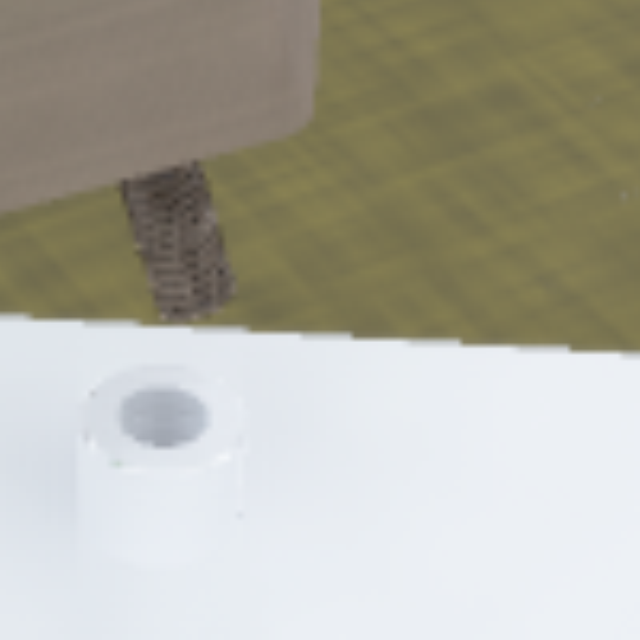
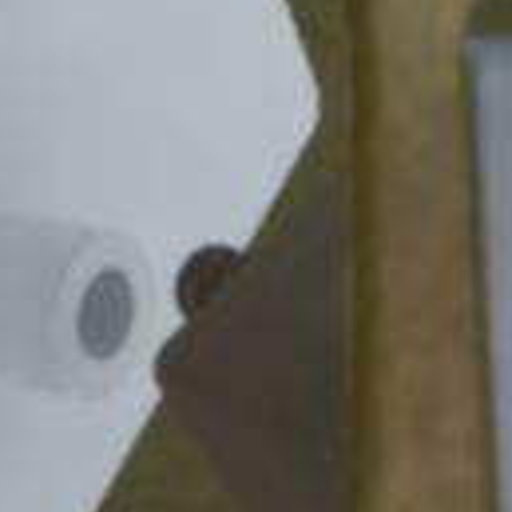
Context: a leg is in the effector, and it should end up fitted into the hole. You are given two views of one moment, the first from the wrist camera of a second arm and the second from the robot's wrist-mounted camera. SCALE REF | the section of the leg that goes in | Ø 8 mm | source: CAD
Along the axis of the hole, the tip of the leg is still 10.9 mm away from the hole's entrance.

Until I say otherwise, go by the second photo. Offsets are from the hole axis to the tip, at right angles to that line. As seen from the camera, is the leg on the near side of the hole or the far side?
near
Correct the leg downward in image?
Yes
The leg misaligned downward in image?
No
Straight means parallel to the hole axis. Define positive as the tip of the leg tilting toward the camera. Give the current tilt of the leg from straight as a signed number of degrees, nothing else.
-17.2
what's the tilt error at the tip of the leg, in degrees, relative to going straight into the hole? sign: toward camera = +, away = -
-17.2°
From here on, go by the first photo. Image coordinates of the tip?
(197,300)
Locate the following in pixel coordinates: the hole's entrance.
(163,416)
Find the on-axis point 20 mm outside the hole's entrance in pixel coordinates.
(175,241)
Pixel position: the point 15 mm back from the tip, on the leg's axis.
(153,155)
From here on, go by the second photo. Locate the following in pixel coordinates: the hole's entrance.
(106,314)
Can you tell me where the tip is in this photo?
(206,282)
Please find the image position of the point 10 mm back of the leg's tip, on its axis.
(278,315)
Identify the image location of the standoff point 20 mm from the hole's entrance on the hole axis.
(296,342)
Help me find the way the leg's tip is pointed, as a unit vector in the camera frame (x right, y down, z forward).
[-0.80, -0.30, 0.52]
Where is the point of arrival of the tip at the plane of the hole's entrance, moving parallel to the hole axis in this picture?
(103,268)
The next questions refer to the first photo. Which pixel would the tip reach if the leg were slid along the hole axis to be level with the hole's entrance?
(190,392)
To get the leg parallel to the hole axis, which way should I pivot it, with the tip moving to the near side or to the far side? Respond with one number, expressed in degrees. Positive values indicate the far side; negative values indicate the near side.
7.0
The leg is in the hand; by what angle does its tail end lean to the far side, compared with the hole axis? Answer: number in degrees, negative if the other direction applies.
7.0
